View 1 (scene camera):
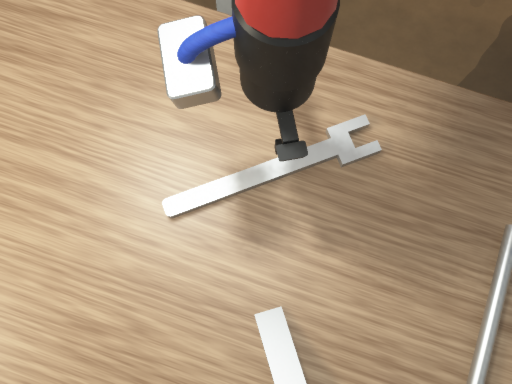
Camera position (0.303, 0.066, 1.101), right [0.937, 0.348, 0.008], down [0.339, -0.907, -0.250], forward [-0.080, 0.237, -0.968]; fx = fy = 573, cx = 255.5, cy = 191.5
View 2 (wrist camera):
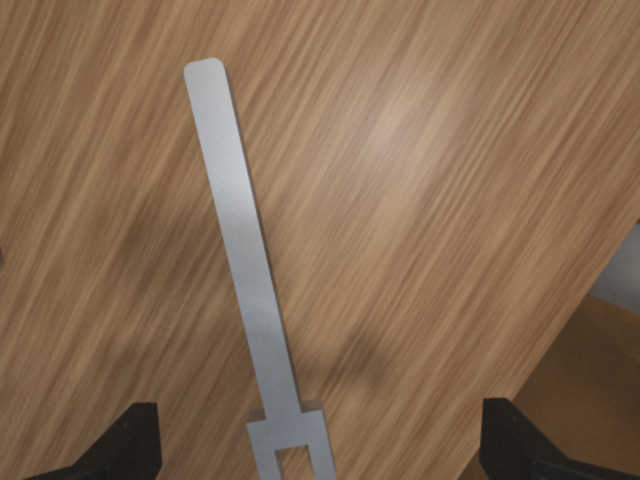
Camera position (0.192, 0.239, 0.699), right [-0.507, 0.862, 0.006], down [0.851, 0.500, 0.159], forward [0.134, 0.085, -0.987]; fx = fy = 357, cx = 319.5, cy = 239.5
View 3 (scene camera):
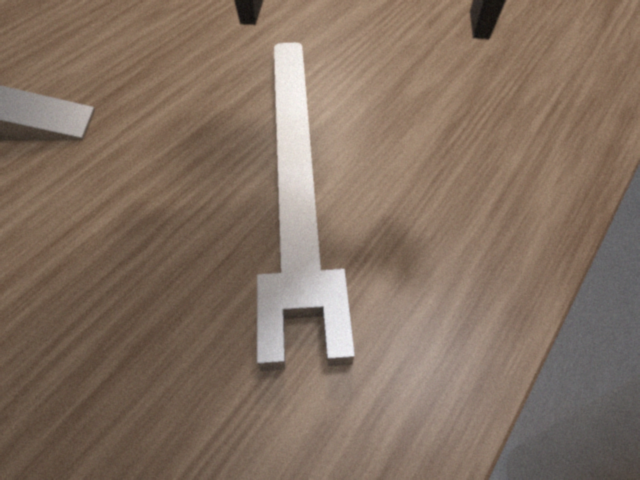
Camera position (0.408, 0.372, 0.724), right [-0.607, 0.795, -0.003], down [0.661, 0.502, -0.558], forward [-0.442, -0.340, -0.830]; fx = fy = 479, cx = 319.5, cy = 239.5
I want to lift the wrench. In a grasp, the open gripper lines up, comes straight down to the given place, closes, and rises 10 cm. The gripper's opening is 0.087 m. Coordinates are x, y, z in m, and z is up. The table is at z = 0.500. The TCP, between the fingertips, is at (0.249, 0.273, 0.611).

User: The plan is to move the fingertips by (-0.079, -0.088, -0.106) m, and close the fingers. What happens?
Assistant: It swings in the fingers, since they grip too far from its center of mass.

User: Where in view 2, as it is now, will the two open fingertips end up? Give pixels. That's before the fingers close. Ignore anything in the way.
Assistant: (164, 92) and (334, 90)

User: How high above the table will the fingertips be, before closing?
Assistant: 0.005 m

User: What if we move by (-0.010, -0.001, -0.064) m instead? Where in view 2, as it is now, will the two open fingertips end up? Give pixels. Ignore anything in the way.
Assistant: (230, 316) and (426, 314)
